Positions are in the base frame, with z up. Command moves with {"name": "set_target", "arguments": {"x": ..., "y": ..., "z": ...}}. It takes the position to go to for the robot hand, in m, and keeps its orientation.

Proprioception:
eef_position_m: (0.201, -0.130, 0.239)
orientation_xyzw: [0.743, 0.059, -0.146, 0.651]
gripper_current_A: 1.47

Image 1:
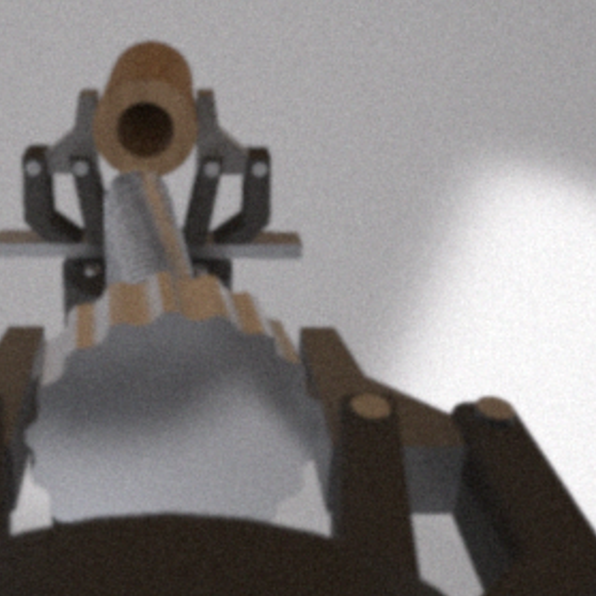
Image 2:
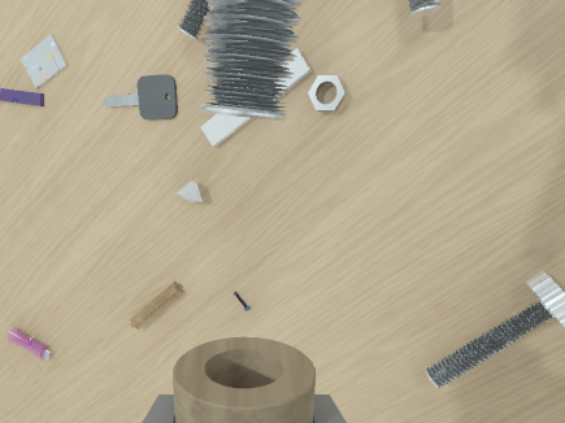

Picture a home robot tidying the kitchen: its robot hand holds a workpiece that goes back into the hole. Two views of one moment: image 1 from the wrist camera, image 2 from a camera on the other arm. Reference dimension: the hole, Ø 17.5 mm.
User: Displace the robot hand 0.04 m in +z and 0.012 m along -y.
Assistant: {"name": "set_target", "arguments": {"x": 0.201, "y": -0.142, "z": 0.279}}
